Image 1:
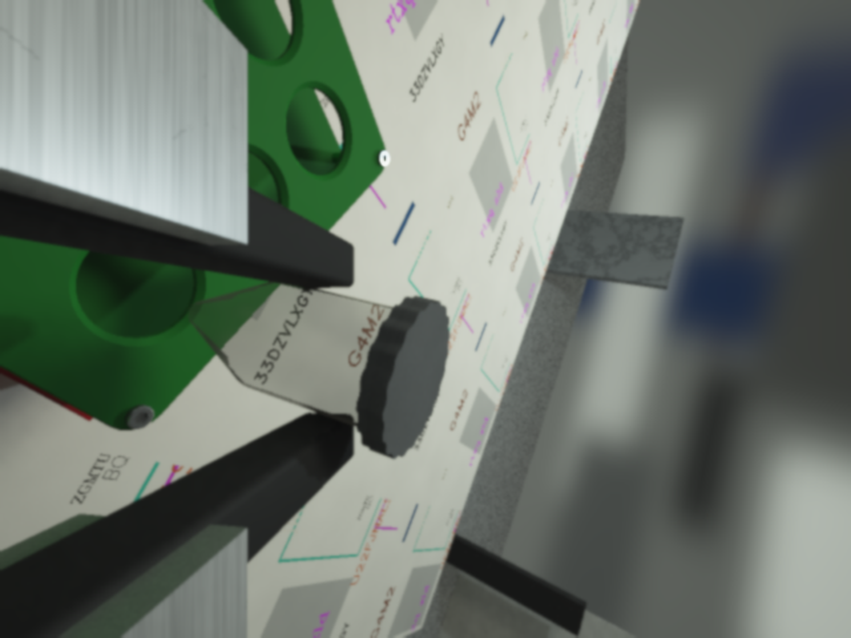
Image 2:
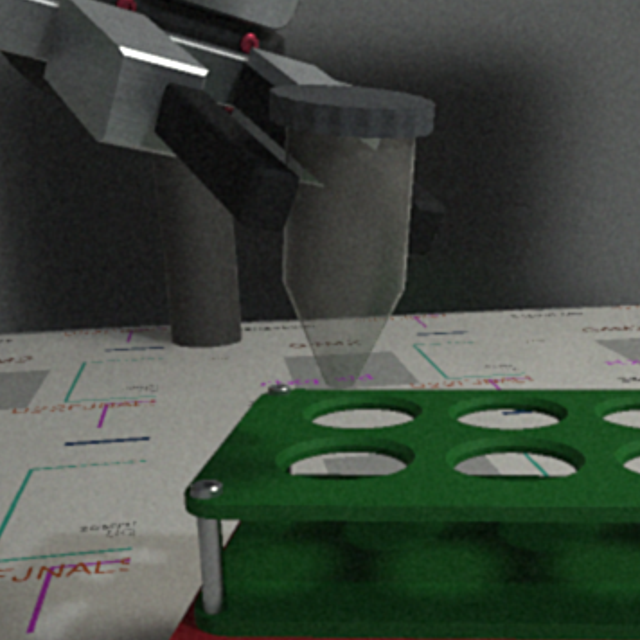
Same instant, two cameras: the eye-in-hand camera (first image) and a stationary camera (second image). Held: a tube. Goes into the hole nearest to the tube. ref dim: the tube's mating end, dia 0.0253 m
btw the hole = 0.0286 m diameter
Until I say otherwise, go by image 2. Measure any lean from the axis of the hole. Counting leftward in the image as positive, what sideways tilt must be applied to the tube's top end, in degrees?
4°

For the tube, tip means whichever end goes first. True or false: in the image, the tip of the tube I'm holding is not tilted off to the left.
False

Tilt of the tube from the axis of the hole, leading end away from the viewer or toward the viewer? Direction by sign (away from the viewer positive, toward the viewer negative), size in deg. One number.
+9

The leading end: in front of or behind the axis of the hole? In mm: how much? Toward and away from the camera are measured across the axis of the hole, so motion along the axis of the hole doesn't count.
4.9 mm in front

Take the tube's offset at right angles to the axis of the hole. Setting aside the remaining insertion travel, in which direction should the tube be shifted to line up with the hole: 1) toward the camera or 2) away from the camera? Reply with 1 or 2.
2
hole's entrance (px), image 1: (146, 286)
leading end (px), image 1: (199, 313)
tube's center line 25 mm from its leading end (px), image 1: (280, 337)
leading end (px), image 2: (339, 382)
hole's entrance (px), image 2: (345, 456)
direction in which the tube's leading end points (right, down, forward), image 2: [-0.09, 0.89, 0.44]
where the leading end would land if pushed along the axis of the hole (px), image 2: (342, 463)
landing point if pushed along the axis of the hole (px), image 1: (160, 300)
